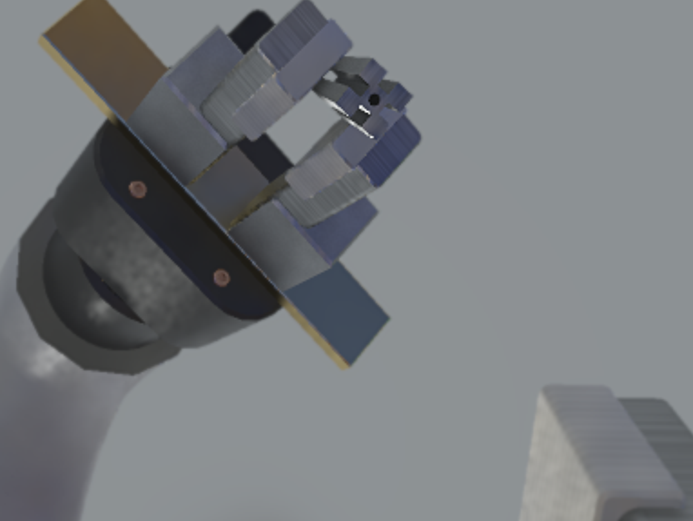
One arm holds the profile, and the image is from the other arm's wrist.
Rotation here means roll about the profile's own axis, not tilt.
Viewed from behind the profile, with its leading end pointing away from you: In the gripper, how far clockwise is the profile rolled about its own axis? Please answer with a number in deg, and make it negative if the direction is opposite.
+7

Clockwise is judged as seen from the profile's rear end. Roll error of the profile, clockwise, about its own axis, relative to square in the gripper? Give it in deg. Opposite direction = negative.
+7

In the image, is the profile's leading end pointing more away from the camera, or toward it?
toward
